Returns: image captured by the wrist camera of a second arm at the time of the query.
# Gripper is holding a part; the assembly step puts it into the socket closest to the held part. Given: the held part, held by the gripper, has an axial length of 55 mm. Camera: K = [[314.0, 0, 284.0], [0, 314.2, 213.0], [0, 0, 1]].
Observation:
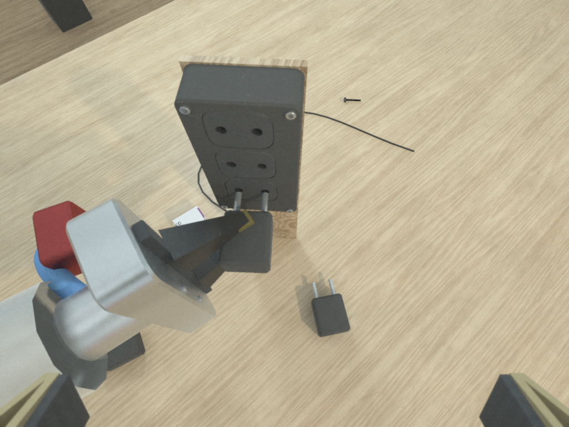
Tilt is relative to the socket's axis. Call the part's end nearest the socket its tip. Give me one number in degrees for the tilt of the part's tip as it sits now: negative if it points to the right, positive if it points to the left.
+2°
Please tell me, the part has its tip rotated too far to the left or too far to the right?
Too far to the left.
